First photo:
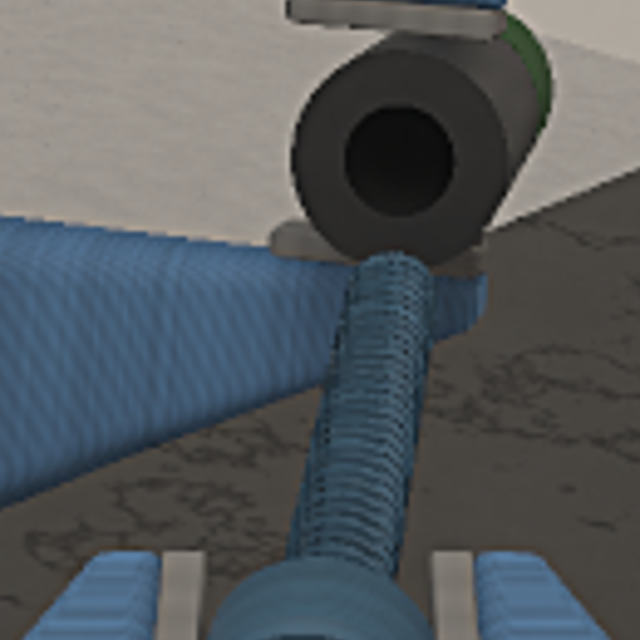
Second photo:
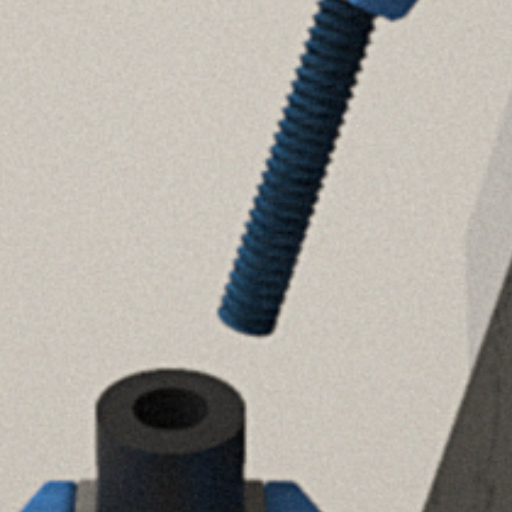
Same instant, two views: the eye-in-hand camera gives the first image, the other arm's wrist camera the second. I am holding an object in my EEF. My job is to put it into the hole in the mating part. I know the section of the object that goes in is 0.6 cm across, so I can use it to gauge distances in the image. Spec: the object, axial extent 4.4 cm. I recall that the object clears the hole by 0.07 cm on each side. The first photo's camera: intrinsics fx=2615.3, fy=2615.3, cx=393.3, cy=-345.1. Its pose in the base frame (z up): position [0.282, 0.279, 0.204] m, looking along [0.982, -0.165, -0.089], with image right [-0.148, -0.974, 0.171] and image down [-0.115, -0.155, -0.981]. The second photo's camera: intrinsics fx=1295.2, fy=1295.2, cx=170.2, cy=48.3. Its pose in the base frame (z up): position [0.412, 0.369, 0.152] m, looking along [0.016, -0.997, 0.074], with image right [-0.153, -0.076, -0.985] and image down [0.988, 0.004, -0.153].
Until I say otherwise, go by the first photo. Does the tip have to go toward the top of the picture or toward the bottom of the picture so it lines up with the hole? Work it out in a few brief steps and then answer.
Tip at (392, 293), hole at (399, 160)
Gap along the axis ≈ 8.6 mm
Pushed straight in, it lands at (408, 269)
Its miss has a component of 109.0 px toward the bottom of the picture
Scale that way ≈ 15.26 px/mm
Offset = 109.0 / 15.26 = 7.1 mm
So: Up
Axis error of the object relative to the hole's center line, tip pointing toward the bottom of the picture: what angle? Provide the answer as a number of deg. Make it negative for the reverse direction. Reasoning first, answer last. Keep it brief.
Tip at (392, 293)
30 mm back along its center line: (341, 560)
If it were straight, that would be at (319, 400)
The difference has a component of 165.5 px toward the bottom of the picture
At about 19.69 px/mm, that's 165.5 / 19.69 = 8.4 mm
Its rear end leans asin(8.4 / 30) = 16° that way, so its tip points toward the top of the picture
So: -16
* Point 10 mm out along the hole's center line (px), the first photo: (379, 181)
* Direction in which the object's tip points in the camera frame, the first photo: [0.09, -0.22, 0.97]
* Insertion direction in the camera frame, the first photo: [0.12, 0.06, 0.99]
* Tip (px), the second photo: (245, 322)
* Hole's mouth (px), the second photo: (170, 408)
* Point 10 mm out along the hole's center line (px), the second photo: (170, 315)
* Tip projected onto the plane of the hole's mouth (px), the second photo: (243, 401)
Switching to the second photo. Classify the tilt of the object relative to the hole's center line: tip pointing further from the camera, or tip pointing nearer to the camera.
Nearer
